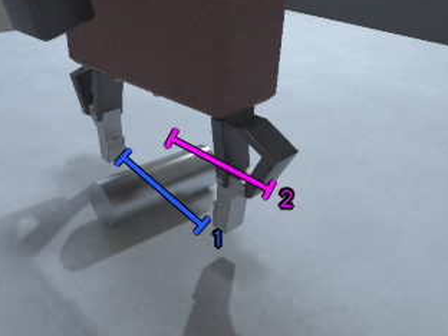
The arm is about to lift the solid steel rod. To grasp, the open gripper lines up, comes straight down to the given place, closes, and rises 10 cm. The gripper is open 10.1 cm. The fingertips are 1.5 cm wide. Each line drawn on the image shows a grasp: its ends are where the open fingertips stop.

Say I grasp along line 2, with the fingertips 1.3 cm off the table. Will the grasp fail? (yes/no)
yes
